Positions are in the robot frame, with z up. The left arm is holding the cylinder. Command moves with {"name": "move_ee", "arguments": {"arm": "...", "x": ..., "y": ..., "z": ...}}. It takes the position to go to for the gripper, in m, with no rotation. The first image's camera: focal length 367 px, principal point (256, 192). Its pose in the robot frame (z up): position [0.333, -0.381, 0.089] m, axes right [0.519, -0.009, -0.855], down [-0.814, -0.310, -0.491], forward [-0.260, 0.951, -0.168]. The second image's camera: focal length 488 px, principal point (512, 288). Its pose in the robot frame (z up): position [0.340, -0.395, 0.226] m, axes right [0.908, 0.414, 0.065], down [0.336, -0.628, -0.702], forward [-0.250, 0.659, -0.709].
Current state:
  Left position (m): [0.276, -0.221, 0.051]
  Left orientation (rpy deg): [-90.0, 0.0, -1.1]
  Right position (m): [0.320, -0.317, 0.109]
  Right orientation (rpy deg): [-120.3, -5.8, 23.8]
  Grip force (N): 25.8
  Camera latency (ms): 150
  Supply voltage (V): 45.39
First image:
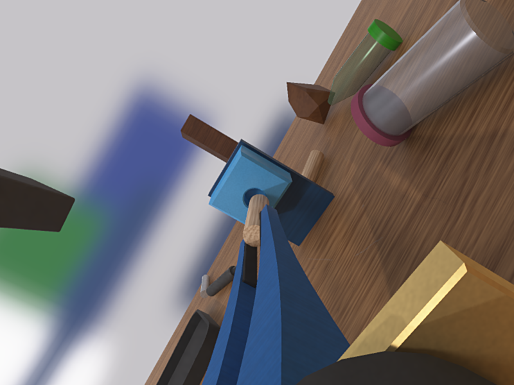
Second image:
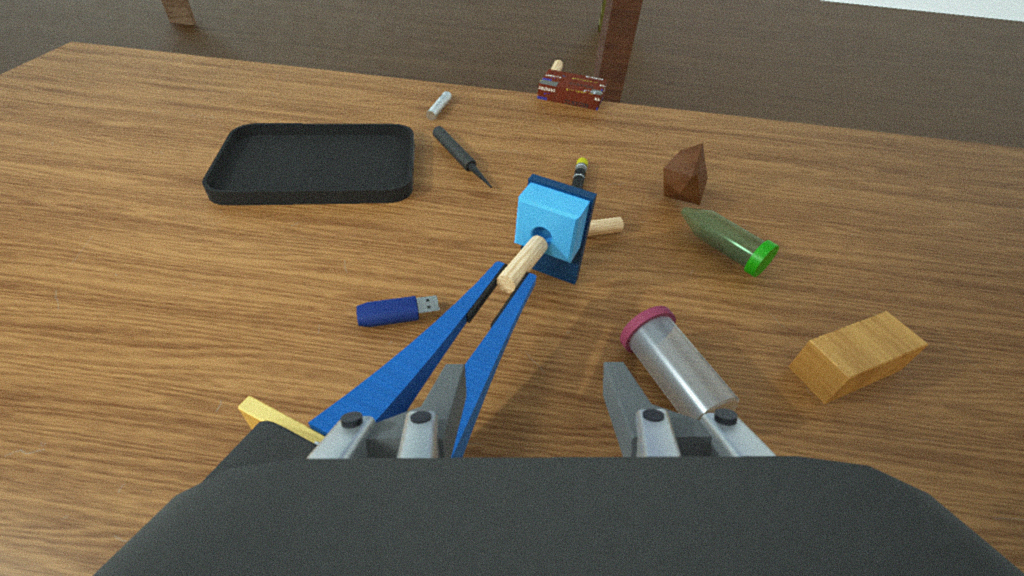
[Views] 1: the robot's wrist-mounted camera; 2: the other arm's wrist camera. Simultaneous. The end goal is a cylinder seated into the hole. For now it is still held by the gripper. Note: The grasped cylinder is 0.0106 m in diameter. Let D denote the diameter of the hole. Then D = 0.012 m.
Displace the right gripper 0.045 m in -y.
{"name": "move_ee", "arguments": {"arm": "right", "x": 0.320, "y": -0.362, "z": 0.109}}
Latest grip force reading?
25.8 N
